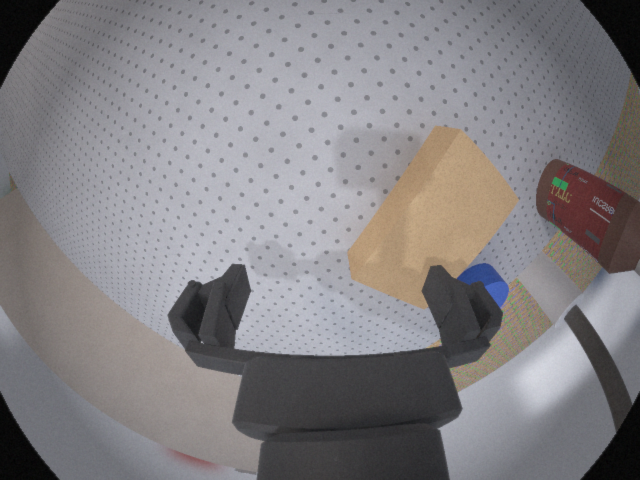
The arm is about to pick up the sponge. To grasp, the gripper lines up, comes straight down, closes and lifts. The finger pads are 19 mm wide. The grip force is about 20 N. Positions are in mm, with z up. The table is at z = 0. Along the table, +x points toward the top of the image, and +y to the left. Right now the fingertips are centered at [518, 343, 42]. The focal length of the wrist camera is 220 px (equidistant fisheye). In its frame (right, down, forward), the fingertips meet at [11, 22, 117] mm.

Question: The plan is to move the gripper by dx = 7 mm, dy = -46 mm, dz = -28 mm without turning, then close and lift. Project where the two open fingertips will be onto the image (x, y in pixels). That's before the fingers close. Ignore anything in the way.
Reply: [329, 242] and [466, 243]

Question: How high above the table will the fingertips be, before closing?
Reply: 14 mm

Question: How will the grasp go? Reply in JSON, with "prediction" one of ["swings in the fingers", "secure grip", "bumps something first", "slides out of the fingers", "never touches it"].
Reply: {"prediction": "bumps something first"}
